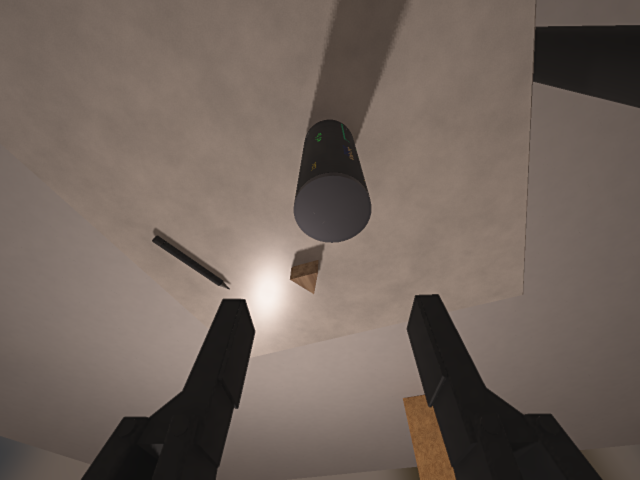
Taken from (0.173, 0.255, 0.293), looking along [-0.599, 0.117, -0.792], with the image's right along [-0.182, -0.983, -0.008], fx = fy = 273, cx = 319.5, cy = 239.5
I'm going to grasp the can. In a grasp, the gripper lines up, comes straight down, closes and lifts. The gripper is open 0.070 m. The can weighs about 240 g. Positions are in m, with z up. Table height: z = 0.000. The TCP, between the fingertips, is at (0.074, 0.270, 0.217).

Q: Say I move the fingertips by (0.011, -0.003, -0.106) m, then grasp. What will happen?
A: It's held firmly, and lifts cleanly.

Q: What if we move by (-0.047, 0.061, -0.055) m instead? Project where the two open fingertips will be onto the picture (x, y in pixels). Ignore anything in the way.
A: (208, 301) and (304, 299)

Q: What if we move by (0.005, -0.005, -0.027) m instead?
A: (268, 264) and (406, 260)

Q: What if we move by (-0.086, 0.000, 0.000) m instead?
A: (296, 398) and (408, 397)

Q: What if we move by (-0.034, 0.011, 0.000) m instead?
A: (251, 357) and (386, 355)
